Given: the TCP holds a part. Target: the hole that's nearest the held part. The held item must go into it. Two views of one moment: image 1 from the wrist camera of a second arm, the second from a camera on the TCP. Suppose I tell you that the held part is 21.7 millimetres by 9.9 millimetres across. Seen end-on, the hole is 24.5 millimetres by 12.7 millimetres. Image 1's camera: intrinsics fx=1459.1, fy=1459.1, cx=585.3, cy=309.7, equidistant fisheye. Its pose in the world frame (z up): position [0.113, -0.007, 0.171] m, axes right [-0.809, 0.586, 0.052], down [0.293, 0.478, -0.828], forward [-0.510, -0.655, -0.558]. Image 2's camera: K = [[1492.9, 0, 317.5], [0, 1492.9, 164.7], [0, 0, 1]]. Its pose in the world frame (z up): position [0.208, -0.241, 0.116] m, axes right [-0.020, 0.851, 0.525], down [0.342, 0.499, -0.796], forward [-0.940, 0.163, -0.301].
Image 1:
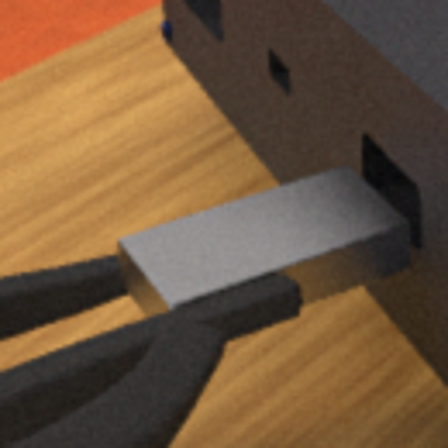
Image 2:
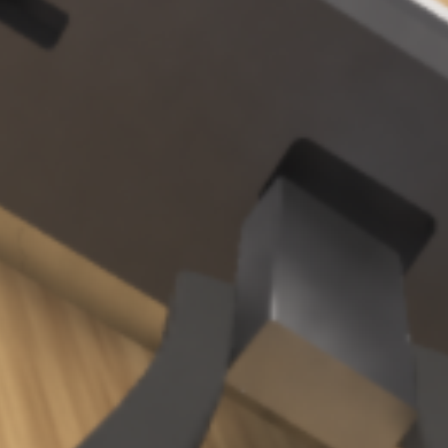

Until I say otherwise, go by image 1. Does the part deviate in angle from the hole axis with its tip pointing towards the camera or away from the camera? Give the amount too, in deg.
5.2 degrees away
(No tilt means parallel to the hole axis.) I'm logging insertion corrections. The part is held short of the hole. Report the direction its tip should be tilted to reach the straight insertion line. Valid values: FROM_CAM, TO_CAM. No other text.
TO_CAM
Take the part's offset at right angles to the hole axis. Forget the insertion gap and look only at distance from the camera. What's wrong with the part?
Too far from the camera.
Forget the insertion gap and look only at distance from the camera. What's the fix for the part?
Move it toward the camera.
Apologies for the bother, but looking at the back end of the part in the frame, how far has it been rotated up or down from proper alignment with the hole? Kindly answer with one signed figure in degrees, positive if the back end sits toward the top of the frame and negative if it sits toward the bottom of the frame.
-4.0°
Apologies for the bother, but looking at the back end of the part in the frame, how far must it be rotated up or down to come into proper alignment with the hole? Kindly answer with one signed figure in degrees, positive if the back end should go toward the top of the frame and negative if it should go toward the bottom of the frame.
+4.0°
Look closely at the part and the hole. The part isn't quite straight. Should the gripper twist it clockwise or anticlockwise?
anticlockwise
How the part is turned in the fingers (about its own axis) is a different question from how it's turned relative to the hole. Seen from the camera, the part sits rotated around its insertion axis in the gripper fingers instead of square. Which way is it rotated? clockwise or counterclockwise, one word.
clockwise
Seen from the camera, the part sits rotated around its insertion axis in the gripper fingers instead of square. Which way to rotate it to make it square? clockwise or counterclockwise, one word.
counterclockwise
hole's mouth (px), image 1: (390, 190)
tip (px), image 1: (376, 216)
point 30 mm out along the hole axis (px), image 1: (225, 231)
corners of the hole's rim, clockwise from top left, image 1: (361, 128), (421, 189), (421, 255), (363, 191)
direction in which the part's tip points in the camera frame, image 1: [0.79, -0.32, 0.52]
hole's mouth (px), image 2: (347, 212)
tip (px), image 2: (321, 241)
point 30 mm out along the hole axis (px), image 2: (330, 290)
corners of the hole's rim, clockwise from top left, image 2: (298, 132), (442, 221), (394, 289), (253, 202)
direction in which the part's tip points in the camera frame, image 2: [0.00, -0.36, 0.93]
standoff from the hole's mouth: 2.3 mm
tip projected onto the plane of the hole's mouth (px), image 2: (322, 235)
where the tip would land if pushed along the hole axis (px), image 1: (388, 213)
